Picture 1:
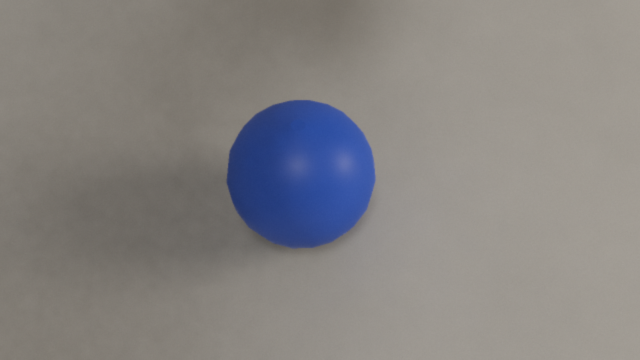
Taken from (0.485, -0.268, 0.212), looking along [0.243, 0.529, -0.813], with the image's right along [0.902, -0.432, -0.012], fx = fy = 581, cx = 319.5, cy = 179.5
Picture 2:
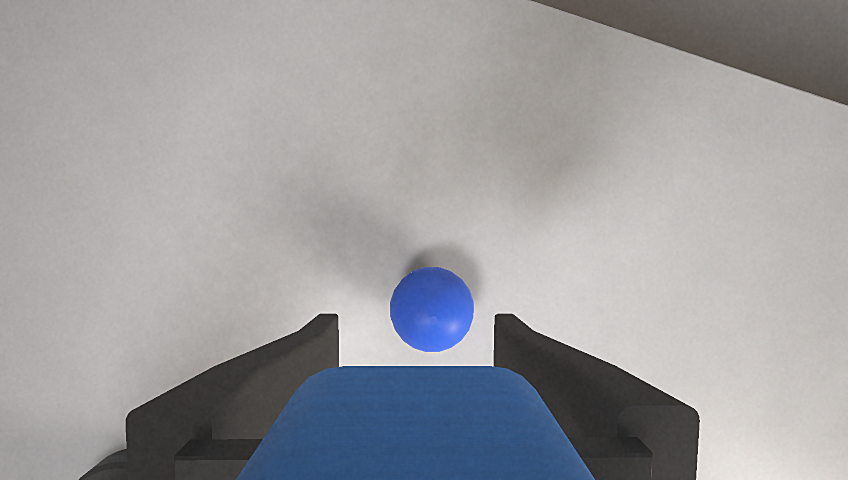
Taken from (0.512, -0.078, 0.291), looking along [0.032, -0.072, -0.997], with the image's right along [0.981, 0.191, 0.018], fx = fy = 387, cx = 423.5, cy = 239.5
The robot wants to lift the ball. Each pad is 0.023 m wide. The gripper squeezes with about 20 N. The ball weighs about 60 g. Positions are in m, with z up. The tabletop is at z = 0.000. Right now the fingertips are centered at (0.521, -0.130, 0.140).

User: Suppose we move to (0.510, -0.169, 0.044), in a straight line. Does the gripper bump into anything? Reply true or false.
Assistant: true

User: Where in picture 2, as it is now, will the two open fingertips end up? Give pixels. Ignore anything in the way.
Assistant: (340, 346) and (436, 346)

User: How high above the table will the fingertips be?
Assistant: 0.044 m
